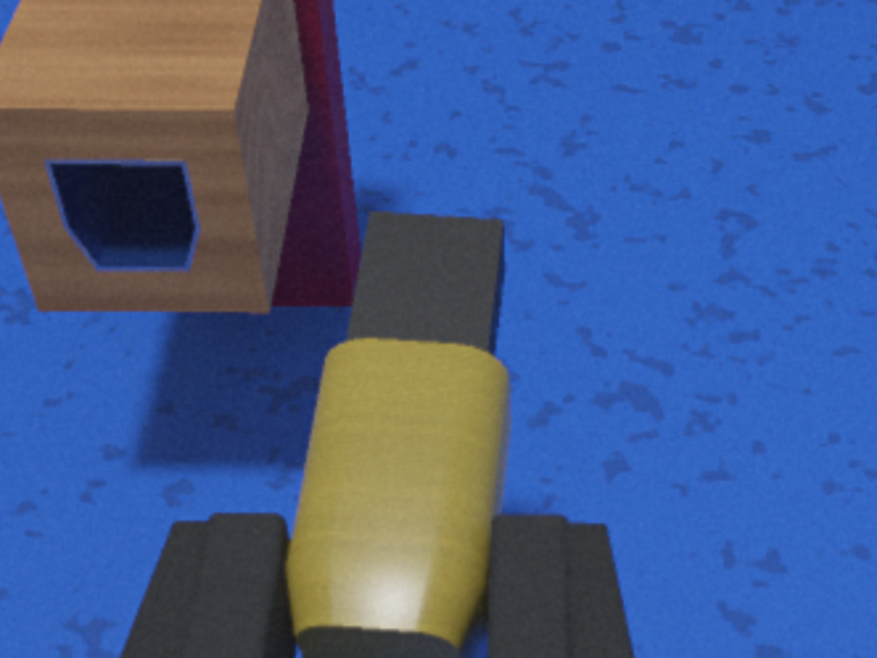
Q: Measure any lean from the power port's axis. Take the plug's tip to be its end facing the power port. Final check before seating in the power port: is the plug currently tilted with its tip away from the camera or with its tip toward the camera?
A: It is tilted with its tip 13° toward the camera.

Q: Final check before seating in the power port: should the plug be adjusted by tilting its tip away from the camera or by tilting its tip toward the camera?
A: It should be adjusted by tilting its tip 13° away from the camera.

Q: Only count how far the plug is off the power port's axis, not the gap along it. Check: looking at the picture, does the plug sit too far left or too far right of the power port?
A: Too far right

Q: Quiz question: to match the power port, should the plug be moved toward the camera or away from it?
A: Away from it
